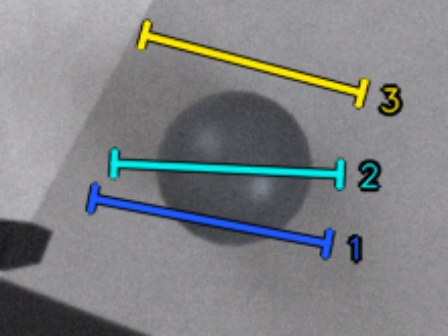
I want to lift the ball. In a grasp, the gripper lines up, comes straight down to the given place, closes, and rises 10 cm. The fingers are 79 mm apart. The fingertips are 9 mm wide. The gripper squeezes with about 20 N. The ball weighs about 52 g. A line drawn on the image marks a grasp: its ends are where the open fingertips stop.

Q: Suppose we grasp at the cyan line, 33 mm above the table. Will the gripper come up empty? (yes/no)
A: no
